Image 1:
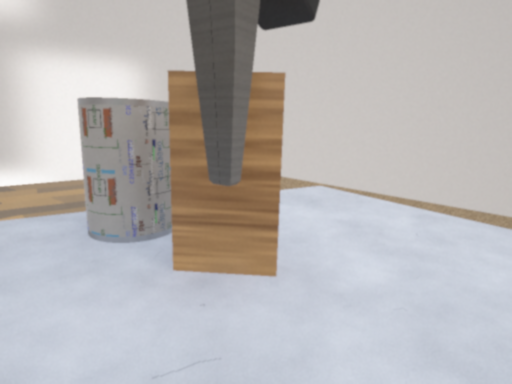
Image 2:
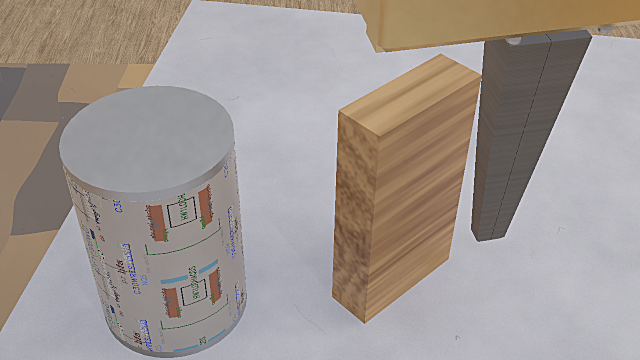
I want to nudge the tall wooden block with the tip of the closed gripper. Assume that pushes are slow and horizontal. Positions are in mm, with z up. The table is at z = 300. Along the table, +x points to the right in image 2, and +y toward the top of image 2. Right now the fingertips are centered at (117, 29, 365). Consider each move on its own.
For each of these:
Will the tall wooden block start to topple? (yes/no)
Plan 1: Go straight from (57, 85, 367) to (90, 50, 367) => yes
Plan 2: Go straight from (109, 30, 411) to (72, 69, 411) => yes
